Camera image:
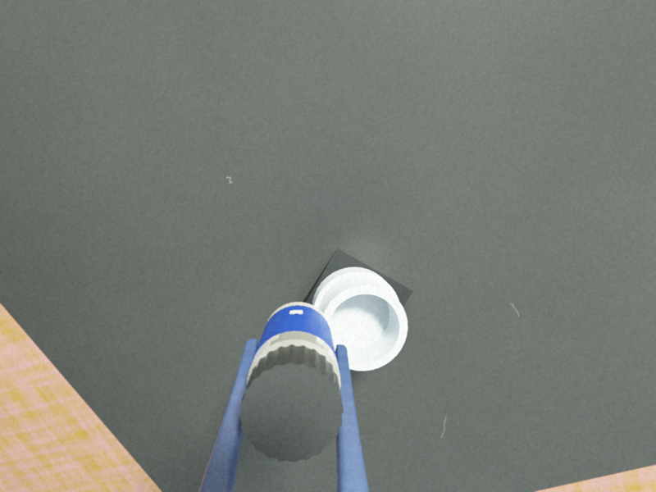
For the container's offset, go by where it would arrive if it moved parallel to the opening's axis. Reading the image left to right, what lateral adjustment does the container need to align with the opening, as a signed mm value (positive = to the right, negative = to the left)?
+24.5 mm
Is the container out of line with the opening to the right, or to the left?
left
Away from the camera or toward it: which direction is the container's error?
Toward the camera.
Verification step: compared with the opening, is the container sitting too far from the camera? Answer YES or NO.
NO
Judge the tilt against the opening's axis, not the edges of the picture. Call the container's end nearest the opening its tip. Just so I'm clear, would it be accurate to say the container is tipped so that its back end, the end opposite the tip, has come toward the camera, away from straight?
Yes
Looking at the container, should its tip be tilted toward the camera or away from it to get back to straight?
toward
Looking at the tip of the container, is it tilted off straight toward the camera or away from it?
Away
